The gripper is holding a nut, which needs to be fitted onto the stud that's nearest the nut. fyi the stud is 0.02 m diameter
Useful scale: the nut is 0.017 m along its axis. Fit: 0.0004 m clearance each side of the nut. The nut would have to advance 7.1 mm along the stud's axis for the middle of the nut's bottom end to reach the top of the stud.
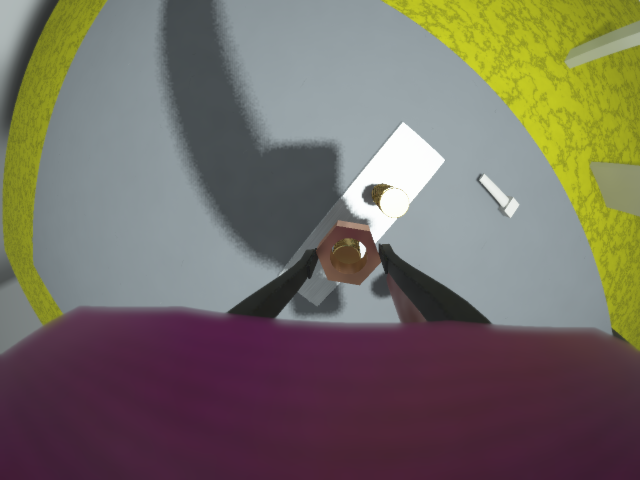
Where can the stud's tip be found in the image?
[346, 259]
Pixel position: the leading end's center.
[348, 247]
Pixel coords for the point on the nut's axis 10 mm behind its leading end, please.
[348, 252]
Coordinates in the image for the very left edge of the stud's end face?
[332, 258]
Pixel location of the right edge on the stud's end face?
[360, 259]
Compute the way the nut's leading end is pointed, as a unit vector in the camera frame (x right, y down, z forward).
[0.12, -0.25, 0.96]
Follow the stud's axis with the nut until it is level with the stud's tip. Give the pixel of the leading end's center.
[349, 244]
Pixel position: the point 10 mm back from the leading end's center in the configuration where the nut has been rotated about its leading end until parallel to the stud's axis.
[348, 253]
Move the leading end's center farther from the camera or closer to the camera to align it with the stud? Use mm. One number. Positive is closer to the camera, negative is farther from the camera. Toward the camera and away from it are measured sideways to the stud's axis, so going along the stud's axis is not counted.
-10.1
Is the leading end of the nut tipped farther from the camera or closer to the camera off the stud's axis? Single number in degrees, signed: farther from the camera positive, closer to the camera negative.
0.7
